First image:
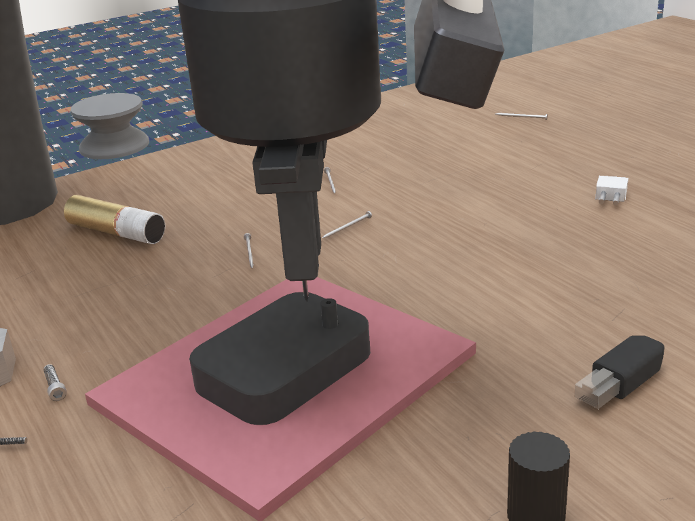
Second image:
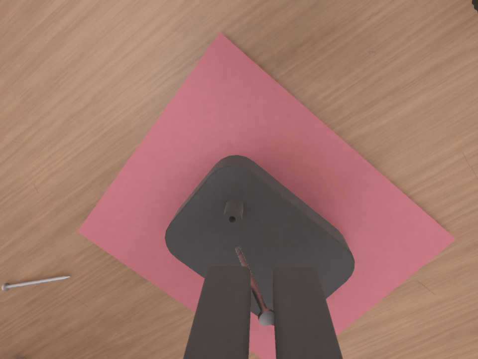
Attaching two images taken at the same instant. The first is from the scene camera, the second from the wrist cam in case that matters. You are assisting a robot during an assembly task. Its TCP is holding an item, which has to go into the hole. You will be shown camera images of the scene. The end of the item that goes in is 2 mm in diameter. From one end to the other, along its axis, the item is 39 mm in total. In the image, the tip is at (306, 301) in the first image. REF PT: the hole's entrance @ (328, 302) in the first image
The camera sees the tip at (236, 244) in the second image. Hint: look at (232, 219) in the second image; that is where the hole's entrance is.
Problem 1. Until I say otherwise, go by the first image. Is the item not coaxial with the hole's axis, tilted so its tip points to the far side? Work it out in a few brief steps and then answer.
If it were straight, the item would be seen about 59° from end-on
It's seen about 43° from end-on
Its back end leans 59 - 43 = 16° to the near side, so its tip points to the far side
Answer: yes
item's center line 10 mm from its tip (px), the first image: (305, 285)
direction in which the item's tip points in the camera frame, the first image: [0.05, 0.70, 0.71]
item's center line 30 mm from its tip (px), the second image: (258, 297)
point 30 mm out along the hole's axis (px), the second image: (222, 268)
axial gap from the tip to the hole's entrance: 1.8 mm
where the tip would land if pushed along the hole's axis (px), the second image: (236, 241)
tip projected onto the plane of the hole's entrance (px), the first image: (307, 304)

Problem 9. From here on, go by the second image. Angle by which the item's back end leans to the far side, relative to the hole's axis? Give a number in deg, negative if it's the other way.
-4
